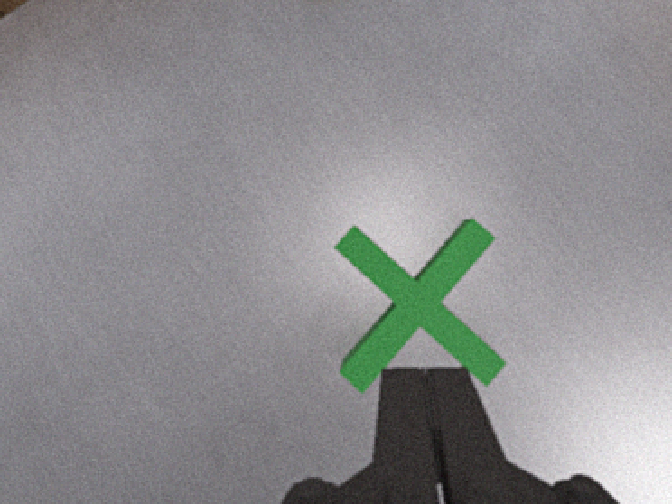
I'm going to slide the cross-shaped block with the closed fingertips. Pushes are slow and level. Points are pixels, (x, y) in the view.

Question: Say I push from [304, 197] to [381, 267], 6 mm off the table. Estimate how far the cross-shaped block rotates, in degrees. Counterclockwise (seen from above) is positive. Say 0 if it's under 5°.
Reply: 0
